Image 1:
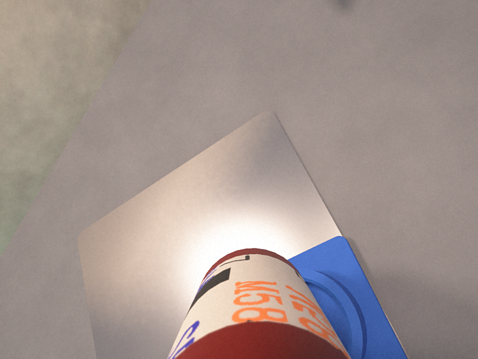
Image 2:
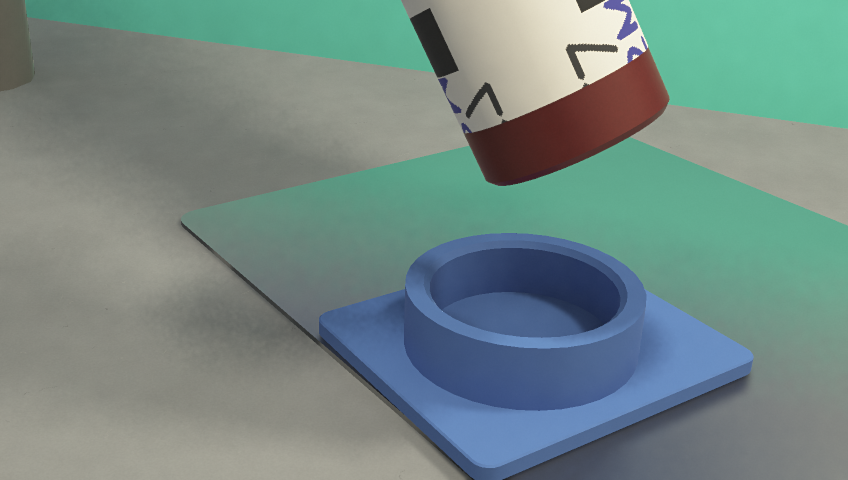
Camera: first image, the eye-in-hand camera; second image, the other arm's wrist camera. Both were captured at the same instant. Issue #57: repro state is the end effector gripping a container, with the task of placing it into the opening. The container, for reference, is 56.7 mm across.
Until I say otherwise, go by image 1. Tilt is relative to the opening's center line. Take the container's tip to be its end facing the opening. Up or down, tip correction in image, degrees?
Down 22°
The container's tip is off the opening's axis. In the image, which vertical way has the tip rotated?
Up
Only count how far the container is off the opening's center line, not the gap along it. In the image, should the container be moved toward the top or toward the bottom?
Bottom
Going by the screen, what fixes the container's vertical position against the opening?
Bring it lower
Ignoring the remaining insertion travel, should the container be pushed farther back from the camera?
No.
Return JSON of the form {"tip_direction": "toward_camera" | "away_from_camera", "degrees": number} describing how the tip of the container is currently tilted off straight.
{"tip_direction": "away_from_camera", "degrees": 21}
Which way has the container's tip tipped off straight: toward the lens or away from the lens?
Away from the lens, by 21°.
